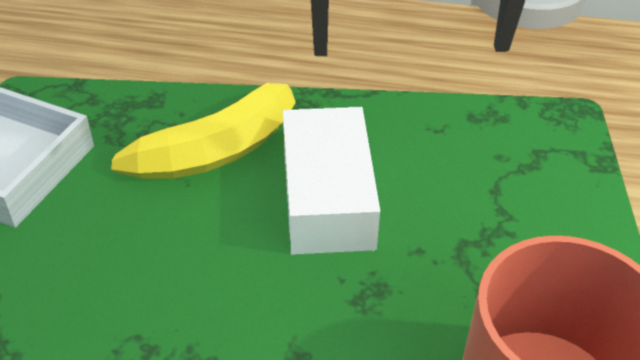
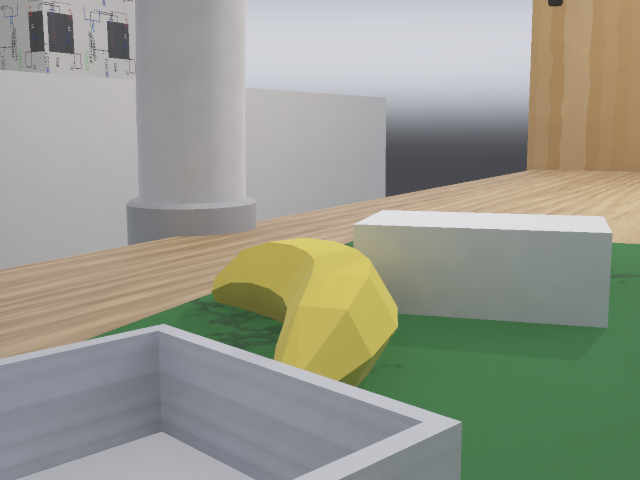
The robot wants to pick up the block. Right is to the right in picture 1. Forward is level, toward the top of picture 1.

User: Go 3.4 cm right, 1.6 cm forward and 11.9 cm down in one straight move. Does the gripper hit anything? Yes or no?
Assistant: Yes
